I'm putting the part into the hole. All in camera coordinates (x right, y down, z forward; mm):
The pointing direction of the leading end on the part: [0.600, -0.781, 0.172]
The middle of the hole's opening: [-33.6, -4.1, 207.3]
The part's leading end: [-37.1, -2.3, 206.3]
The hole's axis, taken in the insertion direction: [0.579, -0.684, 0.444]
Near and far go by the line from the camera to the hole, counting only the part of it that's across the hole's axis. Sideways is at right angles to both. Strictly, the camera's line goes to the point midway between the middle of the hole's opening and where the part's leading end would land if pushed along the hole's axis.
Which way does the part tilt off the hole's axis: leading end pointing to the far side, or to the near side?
Near side
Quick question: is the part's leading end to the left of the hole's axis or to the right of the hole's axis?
Left
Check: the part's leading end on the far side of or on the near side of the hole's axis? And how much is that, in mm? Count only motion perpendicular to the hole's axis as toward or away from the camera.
Far side, 0.9 mm
